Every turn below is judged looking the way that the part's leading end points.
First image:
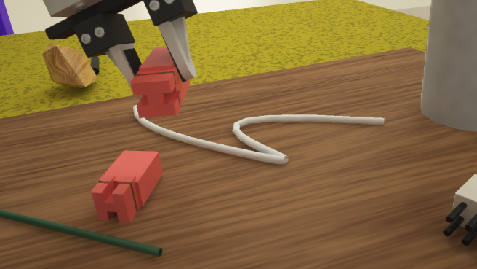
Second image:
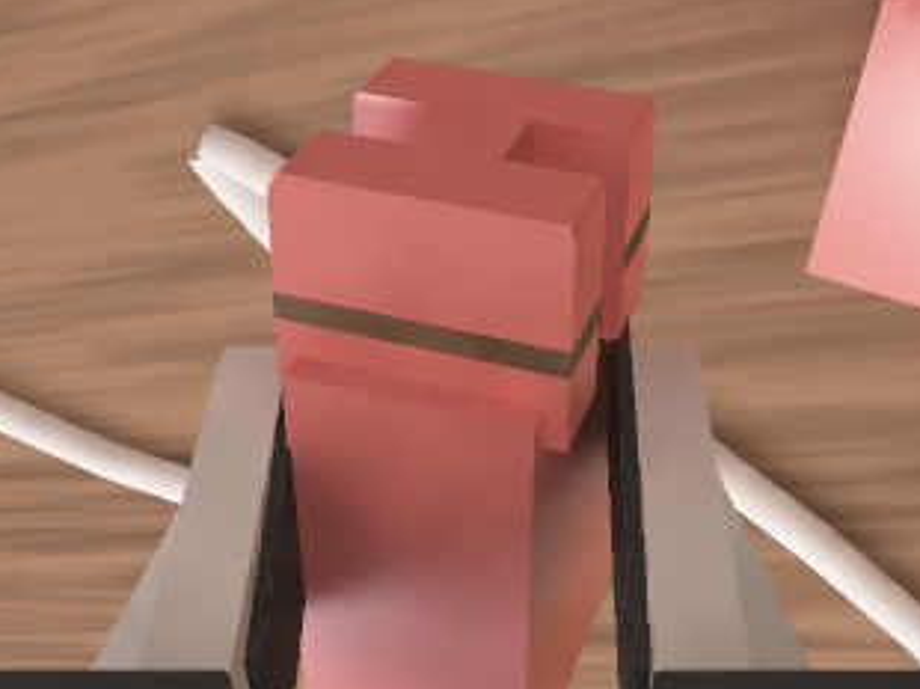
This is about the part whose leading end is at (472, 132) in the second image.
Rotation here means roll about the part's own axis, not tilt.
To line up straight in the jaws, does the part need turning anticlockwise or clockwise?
Clockwise
